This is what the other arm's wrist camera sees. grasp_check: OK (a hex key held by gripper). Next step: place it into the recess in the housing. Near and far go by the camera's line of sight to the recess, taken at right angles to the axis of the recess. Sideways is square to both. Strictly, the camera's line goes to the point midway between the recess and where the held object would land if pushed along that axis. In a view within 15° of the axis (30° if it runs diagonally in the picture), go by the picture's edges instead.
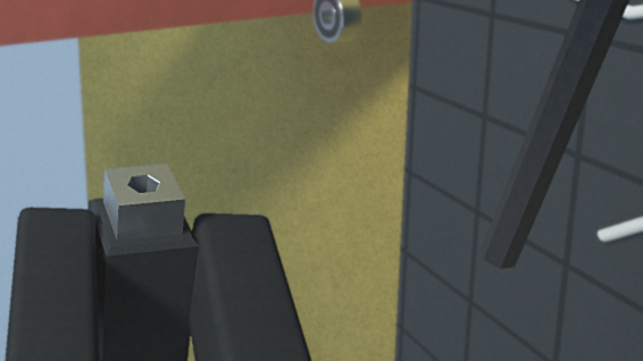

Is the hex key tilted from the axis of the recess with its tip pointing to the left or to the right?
left
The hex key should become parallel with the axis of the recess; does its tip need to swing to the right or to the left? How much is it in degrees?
right, 2°
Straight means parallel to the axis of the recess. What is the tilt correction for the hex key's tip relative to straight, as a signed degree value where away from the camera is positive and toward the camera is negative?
-4°
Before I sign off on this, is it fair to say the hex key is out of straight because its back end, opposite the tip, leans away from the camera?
No
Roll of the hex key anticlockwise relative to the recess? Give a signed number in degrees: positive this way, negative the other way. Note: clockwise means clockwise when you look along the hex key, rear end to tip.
0
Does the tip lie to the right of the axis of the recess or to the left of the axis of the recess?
right
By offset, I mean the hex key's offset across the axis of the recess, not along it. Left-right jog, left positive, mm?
34.4 mm
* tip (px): (497, 259)
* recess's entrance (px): (143, 183)
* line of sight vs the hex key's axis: 53°
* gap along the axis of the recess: 0.2 mm
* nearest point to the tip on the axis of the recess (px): (143, 181)
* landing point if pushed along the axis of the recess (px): (496, 261)
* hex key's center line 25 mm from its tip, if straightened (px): (573, 13)
